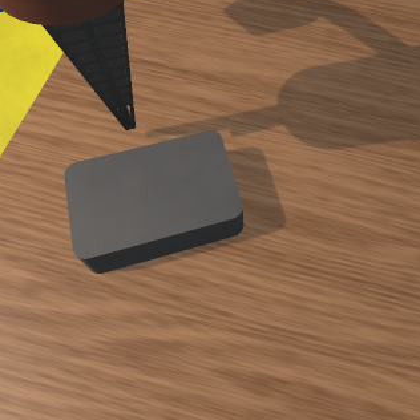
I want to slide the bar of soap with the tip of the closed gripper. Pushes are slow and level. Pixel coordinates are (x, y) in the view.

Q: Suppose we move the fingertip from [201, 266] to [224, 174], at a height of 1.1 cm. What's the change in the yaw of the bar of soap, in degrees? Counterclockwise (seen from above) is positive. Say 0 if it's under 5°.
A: 35
